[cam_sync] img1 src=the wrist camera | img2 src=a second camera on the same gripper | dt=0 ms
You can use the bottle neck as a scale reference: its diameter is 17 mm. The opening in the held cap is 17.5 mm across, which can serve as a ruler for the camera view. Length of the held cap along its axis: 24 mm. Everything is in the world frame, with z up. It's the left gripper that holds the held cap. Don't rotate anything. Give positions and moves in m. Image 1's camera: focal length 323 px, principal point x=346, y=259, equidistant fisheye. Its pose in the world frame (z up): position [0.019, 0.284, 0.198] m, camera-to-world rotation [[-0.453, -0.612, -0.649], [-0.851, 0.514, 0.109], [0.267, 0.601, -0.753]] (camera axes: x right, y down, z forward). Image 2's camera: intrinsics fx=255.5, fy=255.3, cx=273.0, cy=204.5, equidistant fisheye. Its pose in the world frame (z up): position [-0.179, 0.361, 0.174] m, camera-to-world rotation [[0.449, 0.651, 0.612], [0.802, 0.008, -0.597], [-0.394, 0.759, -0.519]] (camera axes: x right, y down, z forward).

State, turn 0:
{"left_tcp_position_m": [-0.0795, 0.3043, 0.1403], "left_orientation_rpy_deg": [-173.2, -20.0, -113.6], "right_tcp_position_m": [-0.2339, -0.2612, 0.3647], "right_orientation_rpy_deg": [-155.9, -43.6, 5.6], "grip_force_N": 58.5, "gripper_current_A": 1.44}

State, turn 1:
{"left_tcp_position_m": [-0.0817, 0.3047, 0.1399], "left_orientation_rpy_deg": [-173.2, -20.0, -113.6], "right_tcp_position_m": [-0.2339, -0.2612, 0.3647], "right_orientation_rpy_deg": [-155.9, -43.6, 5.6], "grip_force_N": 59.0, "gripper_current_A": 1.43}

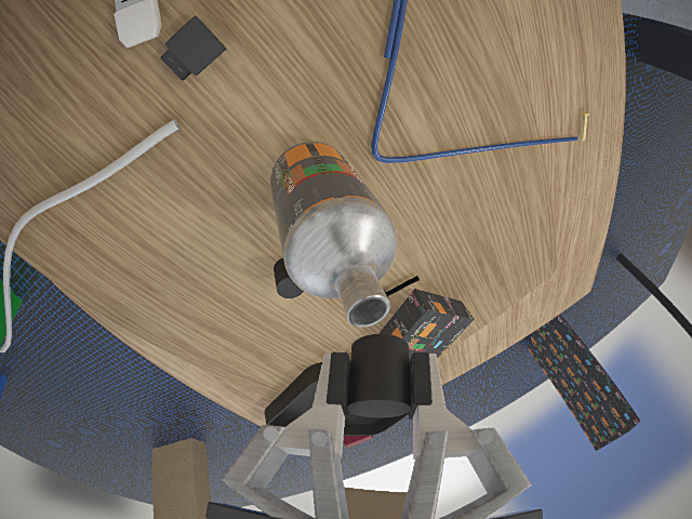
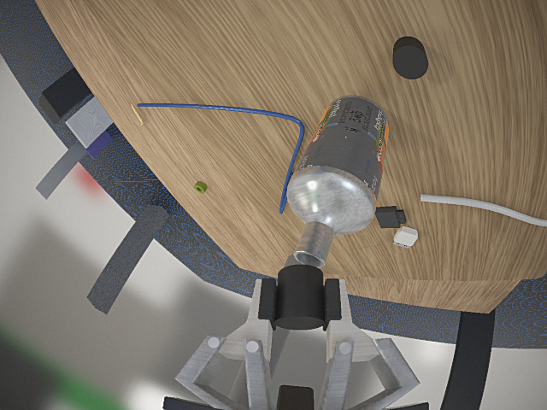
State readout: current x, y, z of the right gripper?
[-0.2339, -0.2612, 0.3647]
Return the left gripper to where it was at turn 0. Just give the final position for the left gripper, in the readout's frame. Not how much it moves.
[-0.0795, 0.3043, 0.1403]
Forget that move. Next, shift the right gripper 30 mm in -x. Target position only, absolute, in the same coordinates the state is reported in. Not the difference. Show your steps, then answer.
Now at [-0.2339, -0.2612, 0.3647]
Move by [-0.0300, 0.0000, 0.0000]
x: -0.2339 - 0.0300 = -0.2639
y: -0.2612 + 0.0000 = -0.2612
z: 0.3647 + 0.0000 = 0.3647
Answer: [-0.2639, -0.2612, 0.3647]
